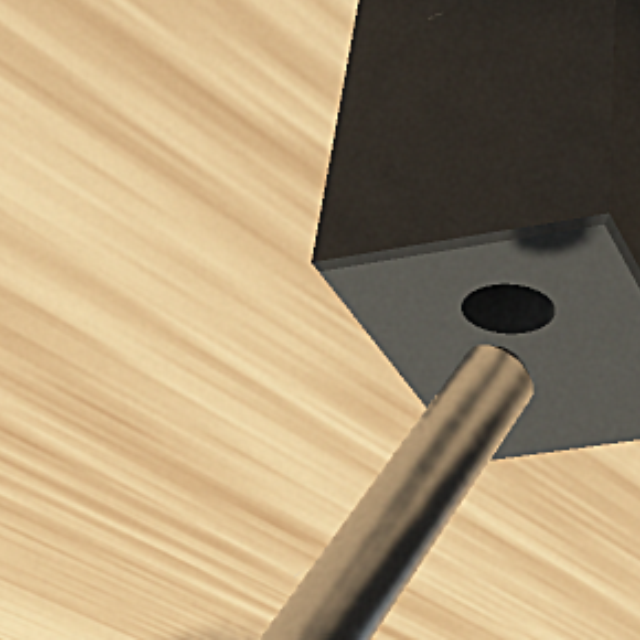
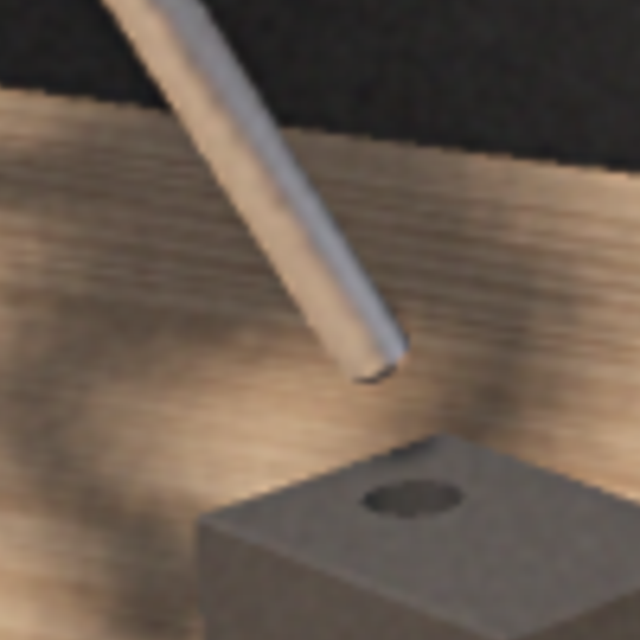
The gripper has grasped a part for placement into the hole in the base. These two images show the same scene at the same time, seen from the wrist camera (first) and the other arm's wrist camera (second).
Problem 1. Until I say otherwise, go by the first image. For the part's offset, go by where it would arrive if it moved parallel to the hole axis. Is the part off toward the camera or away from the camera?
toward the camera
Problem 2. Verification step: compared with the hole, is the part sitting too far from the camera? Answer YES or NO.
NO
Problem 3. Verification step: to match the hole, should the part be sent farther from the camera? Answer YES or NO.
YES
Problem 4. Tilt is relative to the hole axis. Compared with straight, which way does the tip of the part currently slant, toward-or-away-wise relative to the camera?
Away from the camera
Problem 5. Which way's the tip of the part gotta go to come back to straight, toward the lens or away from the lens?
Toward
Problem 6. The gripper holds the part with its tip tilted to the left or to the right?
The tip is tilted to the right.
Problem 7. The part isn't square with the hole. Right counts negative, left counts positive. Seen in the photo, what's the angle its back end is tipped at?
26°
